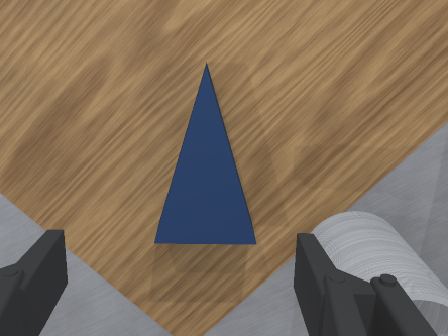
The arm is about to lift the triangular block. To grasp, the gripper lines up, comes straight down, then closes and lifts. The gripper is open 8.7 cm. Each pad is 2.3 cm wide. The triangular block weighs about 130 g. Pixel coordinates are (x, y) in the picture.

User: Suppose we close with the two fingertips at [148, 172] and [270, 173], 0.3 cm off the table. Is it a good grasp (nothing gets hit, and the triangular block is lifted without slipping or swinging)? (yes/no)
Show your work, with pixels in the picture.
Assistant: Way in: clear.
The fingers overlap it by 3.3 cm from their tips.
Width at the pads: 5.2 cm
Once gripped, the pads press on it about 15° from head-on.
Weight: about 130 g
Center of mass: [205, 179], 0.0 cm horizontally from the middle of where it's gripped
The pads can hold that.
Answer: yes
